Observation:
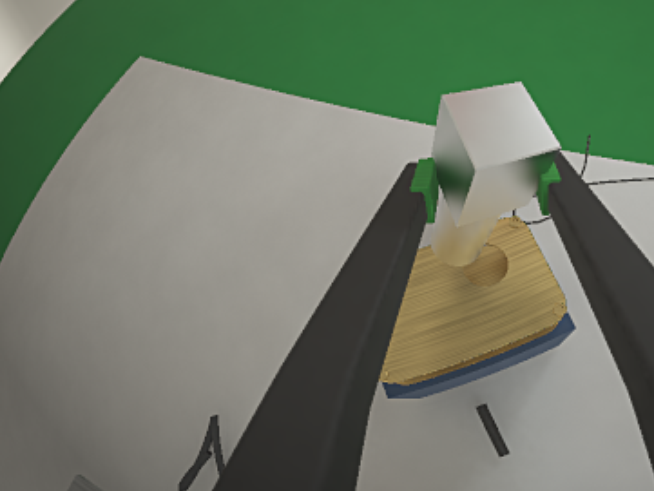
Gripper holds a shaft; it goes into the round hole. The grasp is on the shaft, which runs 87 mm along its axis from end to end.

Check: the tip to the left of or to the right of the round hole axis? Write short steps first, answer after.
Tip at (455, 243), round hole at (485, 264)
Gap along the axis ≈ 31.3 mm
Pushed straight in, it lands at (463, 265)
Its miss has a component of 21.7 px to the left
Scale that way ≈ 1.97 px/mm
Offset = 21.7 / 1.97 = 11.0 mm
Answer: left

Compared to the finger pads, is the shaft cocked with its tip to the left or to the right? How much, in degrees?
left, 14°

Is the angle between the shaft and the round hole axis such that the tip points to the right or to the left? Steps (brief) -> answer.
Tip at (455, 243)
50 mm back along its center line: (476, 188)
If it were straight, that would be at (438, 189)
The difference has a component of 36.8 px to the right
At about 2.97 px/mm, that's 36.8 / 2.97 = 12.4 mm
Its tail end leans asin(12.4 / 50) = 14° that way, so its tip points to the left
Answer: left

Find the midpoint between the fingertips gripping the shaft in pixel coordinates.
(485, 171)

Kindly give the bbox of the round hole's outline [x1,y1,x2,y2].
[462, 243, 508, 286]

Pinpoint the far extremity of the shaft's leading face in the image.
(451, 224)
